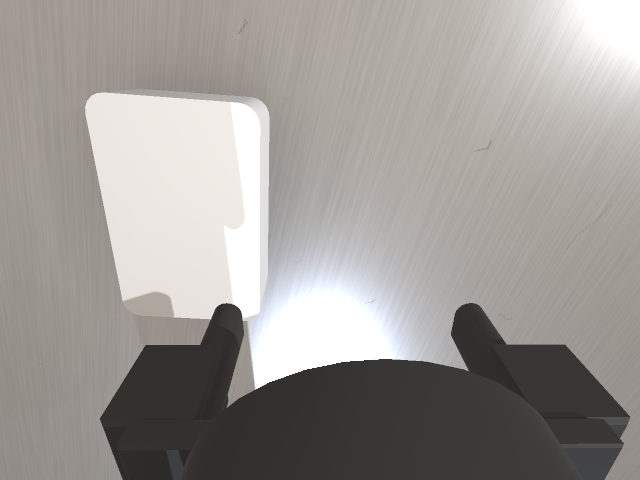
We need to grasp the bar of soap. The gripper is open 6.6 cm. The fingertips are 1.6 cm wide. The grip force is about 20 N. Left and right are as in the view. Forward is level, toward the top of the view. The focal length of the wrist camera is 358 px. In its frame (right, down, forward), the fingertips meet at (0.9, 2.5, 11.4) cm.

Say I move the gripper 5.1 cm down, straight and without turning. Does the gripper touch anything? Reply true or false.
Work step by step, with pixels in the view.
Path of the gripper's tip: (347, 320) to (338, 248)
Height above the table: 4.5 cm to -0.6 cm
After 2.2 cm, a finger hits the bar of soap at (248, 273).
Answer: true
